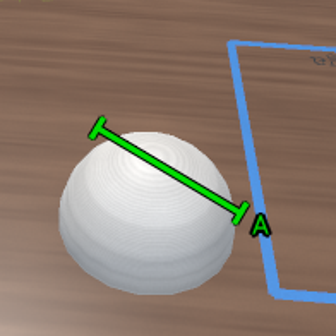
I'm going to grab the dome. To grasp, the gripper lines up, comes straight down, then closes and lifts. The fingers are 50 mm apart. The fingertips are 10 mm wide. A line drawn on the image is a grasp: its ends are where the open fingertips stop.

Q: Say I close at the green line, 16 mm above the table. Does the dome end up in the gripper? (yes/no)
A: no
